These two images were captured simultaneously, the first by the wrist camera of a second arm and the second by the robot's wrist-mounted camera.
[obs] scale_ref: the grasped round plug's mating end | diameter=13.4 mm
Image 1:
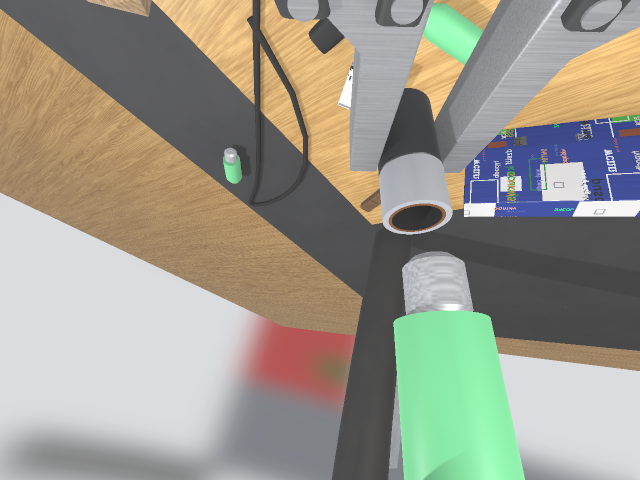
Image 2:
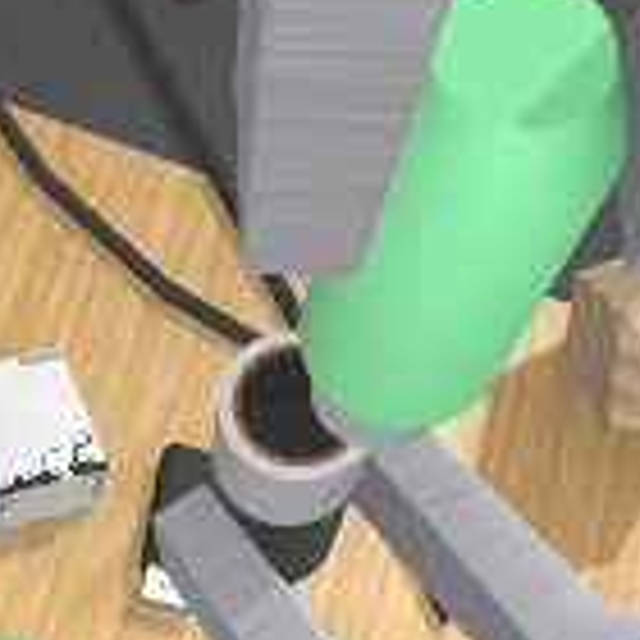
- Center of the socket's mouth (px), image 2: (298, 404)
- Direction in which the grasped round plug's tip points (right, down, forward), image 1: [0.03, -0.89, 0.45]

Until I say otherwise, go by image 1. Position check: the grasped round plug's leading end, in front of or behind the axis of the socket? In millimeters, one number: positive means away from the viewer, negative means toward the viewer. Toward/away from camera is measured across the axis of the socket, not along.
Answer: -8.5

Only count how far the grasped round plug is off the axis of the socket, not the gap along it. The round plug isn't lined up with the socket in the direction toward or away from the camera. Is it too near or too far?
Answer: Too near

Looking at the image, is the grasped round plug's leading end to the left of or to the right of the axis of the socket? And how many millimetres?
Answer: 2.0 mm right
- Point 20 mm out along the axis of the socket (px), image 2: (318, 320)
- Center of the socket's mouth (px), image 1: (416, 218)
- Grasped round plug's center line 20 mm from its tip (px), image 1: (444, 352)
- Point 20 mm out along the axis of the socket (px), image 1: (426, 288)
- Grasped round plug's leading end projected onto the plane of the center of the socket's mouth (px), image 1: (422, 201)
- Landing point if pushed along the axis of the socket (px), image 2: (351, 457)
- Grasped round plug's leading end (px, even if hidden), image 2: (373, 397)
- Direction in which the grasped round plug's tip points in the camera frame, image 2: [-0.01, 0.27, 0.96]
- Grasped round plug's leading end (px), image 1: (431, 260)
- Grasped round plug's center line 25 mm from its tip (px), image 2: (426, 272)

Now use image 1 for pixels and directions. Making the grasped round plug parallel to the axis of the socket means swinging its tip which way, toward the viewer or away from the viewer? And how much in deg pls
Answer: 1 deg toward

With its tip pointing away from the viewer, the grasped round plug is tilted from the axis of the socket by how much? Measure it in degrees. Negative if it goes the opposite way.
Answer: 1
